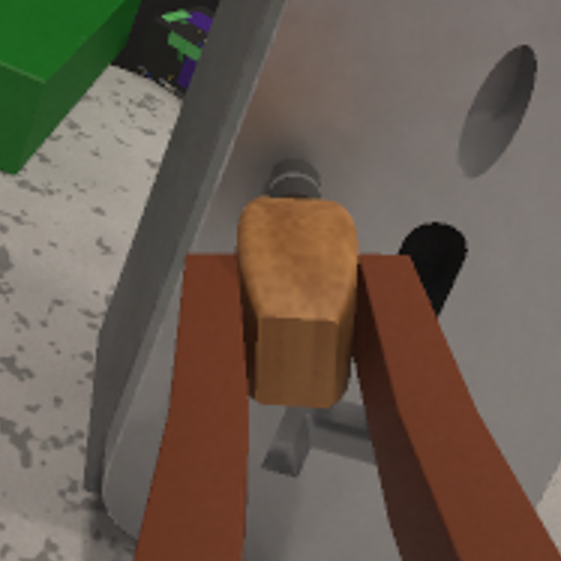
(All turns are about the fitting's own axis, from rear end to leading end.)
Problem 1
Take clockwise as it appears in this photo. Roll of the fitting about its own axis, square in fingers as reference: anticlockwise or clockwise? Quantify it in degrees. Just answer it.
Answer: 0.0 degrees
